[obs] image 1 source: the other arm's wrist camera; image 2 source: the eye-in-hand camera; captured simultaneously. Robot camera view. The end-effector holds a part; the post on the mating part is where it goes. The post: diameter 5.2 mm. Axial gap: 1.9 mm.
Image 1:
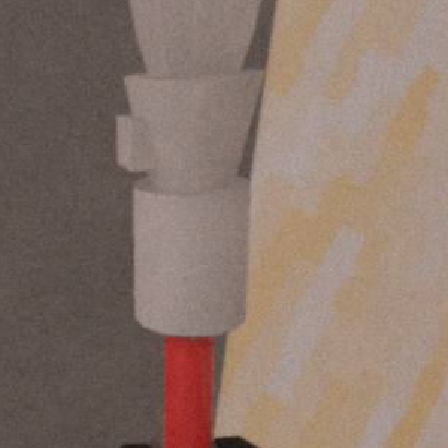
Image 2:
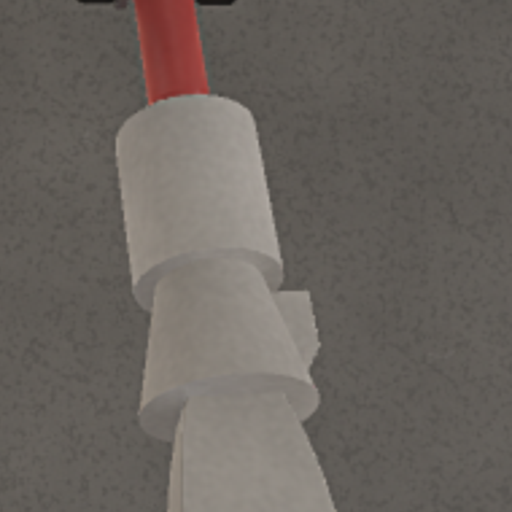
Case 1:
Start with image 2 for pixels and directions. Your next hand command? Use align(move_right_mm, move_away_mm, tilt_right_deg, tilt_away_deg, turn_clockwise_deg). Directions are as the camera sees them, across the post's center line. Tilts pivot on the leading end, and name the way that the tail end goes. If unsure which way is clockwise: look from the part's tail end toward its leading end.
align(0.0, 0.0, 0, 0, 0)
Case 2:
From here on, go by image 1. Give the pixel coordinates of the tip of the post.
(189, 333)
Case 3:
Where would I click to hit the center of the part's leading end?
(189, 316)
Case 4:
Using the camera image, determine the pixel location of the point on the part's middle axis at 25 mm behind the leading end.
(192, 76)
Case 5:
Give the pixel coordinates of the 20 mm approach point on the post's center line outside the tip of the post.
(192, 147)
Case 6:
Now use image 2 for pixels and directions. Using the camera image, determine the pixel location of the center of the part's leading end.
(184, 134)
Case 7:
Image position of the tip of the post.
(181, 116)
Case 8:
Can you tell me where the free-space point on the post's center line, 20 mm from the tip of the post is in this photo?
(214, 325)
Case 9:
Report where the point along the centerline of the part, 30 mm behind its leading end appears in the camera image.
(238, 472)
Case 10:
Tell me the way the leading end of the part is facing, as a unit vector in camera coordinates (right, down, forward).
[-0.05, -0.87, 0.50]
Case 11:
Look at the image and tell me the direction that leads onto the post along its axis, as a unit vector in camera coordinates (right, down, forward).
[-0.05, -0.86, 0.50]
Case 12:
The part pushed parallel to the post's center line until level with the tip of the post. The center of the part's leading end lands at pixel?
(181, 116)
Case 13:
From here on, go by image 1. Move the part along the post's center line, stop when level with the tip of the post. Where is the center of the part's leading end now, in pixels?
(189, 333)
